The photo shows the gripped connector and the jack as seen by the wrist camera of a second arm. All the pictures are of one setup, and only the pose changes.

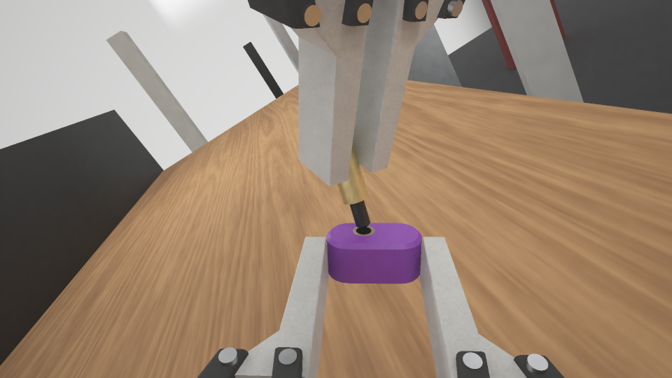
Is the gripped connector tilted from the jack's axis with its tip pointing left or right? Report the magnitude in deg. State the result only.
Right, 15°

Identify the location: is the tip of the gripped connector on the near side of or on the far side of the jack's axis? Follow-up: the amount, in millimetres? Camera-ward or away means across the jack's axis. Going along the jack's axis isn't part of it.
0 mm
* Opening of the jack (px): (363, 230)
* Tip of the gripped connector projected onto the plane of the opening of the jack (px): (363, 230)

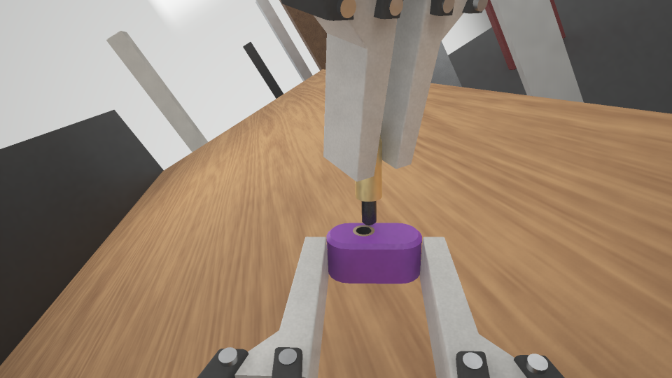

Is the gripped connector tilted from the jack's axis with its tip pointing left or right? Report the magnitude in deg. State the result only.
Right, 1°

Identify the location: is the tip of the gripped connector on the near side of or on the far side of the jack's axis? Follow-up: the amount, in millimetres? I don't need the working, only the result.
Far side, 3 mm
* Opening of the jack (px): (363, 230)
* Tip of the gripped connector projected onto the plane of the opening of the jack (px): (369, 226)

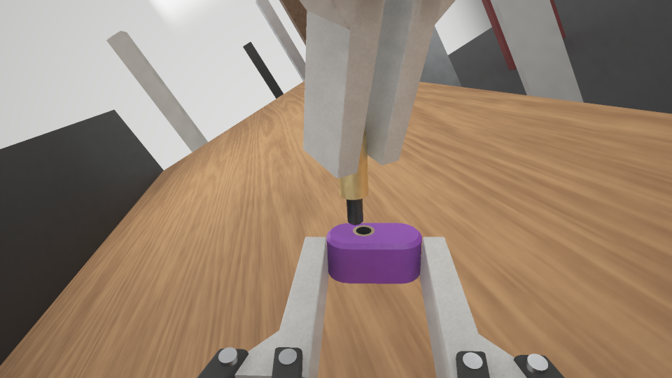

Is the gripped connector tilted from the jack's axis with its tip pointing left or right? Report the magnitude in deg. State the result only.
Right, 2°

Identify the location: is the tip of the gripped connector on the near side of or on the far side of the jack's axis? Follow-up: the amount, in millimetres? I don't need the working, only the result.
Near side, 7 mm
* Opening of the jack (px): (363, 230)
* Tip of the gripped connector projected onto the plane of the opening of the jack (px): (355, 241)

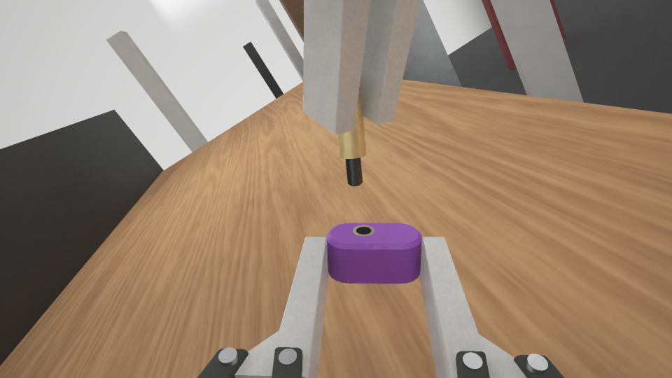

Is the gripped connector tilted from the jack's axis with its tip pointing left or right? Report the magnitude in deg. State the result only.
Right, 4°

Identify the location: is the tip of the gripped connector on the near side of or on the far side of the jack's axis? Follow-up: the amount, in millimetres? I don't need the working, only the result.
Far side, 4 mm
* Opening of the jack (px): (363, 230)
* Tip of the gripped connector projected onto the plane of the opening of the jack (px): (356, 225)

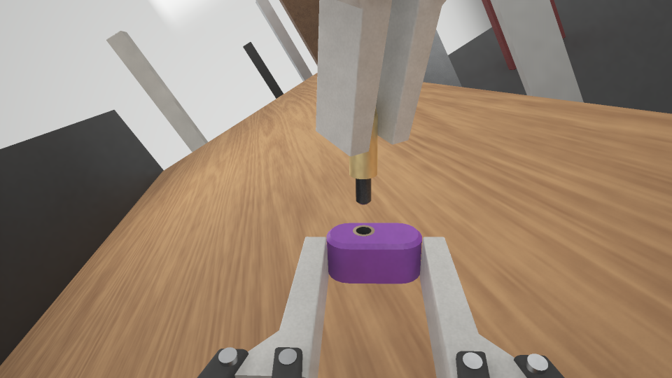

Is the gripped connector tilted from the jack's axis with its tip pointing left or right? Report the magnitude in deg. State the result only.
0°

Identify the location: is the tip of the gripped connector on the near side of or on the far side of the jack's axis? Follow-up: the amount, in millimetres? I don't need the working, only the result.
0 mm
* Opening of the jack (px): (363, 230)
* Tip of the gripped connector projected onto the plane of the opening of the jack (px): (363, 230)

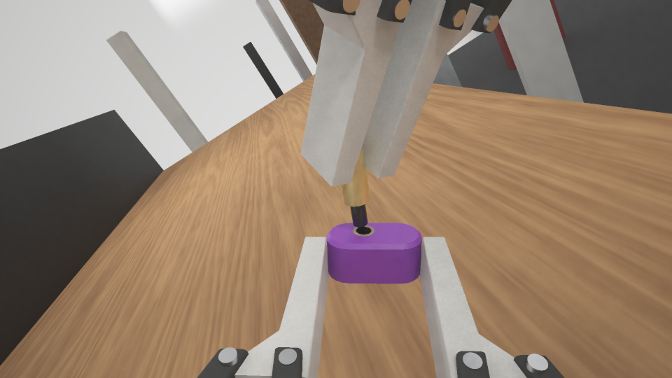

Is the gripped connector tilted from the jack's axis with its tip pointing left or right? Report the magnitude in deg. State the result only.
Right, 7°

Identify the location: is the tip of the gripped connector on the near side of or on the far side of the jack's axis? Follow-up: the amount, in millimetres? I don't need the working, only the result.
0 mm
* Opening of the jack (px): (363, 230)
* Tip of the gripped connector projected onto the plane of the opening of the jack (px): (360, 231)

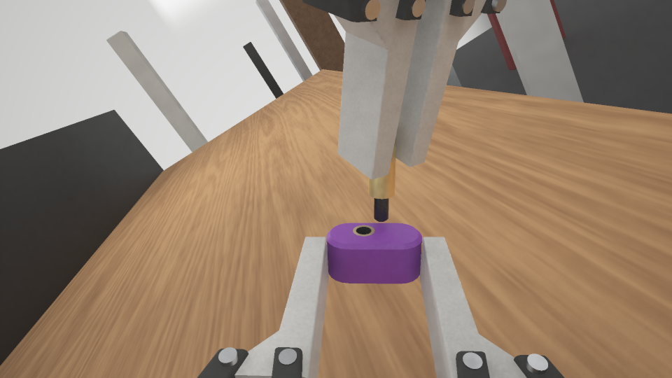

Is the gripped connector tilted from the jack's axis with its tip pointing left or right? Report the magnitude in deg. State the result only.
0°

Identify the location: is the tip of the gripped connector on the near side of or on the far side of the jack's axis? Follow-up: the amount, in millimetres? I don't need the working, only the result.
Far side, 6 mm
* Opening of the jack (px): (363, 230)
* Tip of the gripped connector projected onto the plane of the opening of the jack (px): (381, 223)

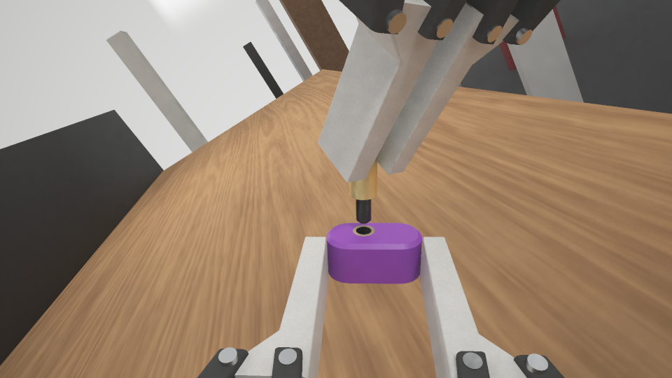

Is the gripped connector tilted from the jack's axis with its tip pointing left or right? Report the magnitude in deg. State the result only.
0°

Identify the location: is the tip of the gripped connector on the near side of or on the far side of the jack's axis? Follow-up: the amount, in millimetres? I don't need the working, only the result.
0 mm
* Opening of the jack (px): (363, 230)
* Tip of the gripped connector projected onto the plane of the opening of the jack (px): (363, 230)
